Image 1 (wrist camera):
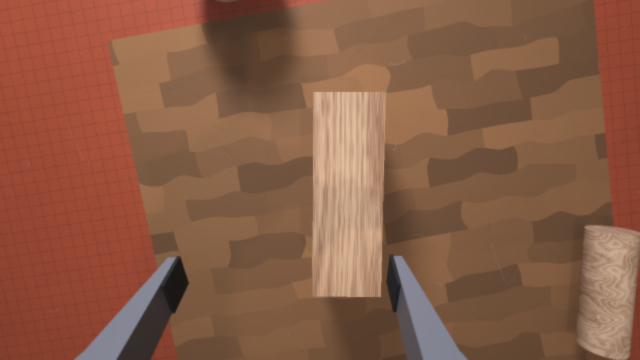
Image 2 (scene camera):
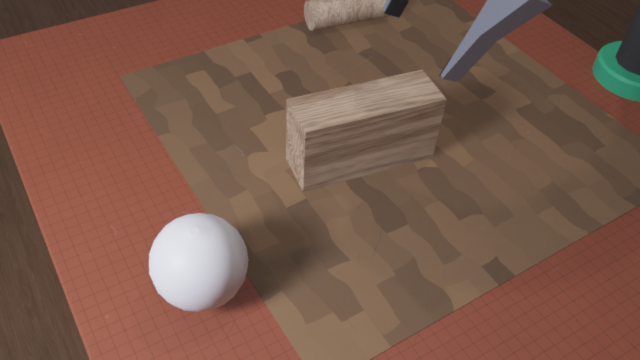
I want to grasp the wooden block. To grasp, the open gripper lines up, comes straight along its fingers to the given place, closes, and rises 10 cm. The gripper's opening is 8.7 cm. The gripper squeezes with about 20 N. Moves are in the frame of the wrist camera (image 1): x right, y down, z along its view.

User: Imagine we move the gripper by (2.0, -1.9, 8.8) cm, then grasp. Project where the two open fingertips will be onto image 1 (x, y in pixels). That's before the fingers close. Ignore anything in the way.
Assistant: (266, 207) and (388, 206)

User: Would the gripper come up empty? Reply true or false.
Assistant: false

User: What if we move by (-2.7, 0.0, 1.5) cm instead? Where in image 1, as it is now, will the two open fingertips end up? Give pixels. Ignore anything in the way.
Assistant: (142, 260) and (324, 259)

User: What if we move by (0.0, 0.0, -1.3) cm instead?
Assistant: (170, 278) and (395, 276)
